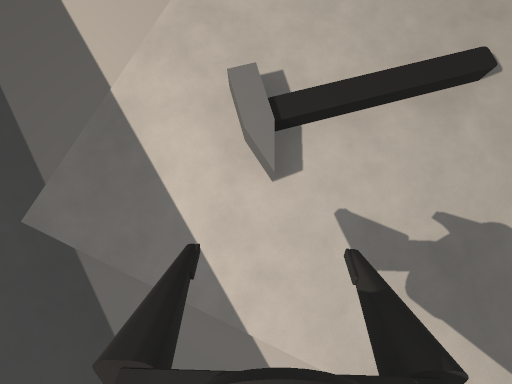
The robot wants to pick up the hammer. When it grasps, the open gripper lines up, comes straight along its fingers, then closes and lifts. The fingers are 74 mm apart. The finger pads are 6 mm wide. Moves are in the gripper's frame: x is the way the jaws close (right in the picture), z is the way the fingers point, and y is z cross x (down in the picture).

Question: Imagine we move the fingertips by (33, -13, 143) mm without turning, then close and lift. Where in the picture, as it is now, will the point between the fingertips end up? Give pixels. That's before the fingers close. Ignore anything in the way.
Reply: (304, 123)

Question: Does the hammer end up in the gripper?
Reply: No.

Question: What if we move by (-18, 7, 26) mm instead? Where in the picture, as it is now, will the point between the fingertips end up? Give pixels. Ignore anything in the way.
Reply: (241, 224)

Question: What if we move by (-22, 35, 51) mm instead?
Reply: (236, 230)

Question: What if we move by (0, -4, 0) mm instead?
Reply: (272, 244)

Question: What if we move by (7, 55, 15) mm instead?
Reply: (277, 290)
